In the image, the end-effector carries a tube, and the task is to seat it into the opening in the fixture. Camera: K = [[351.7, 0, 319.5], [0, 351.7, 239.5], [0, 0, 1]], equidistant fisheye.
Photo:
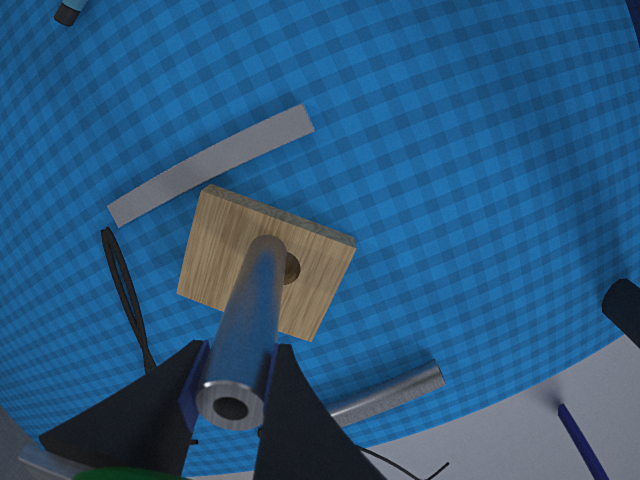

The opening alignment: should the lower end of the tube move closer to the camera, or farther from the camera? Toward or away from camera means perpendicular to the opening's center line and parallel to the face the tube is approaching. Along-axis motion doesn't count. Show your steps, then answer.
Tip at (267, 253), opening at (281, 268)
Gap along the axis ≈ 0.7 mm
Pushed straight in, it lands at (267, 252)
Its miss has a component of 10.8 px closer to the camera
Scale that way ≈ 1.53 px/mm
Offset = 10.8 / 1.53 = 7.1 mm
Answer: Farther
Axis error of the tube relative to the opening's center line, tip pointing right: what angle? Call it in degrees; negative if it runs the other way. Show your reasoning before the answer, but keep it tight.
Tip at (267, 253)
50 mm back along its center line: (256, 296)
If it were straight, that would be at (250, 297)
The difference has a component of 5.0 px right
At about 2.21 px/mm, that's 5.0 / 2.21 = 2.3 mm
Its tail end leans asin(2.3 / 50) = 3° that way, so its tip points left
Answer: -3
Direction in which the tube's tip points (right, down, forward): [-0.04, -0.36, 0.93]
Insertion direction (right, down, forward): [0.02, -0.37, 0.93]
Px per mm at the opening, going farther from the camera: 1.5
